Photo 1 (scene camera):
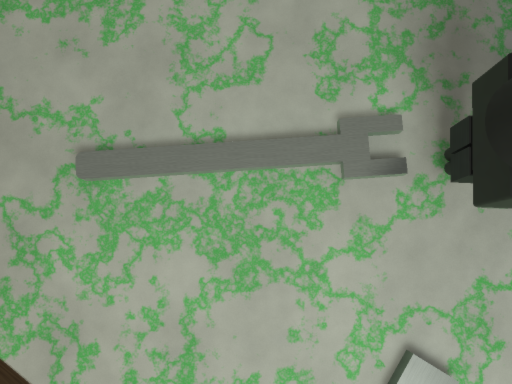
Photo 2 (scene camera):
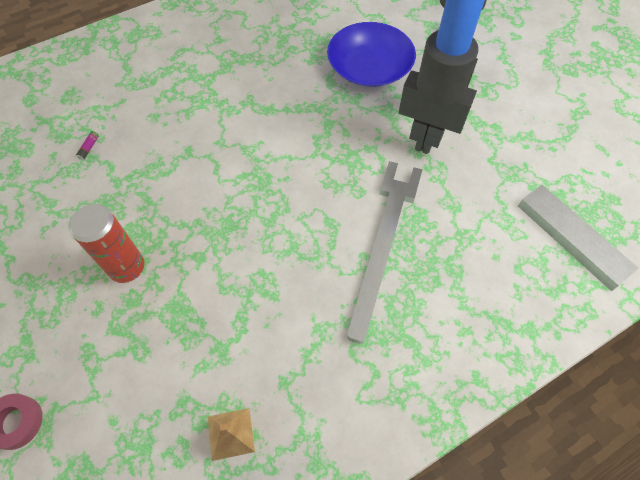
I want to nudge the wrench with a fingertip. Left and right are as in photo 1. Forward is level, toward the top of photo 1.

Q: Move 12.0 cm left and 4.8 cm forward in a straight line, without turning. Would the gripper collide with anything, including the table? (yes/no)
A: yes
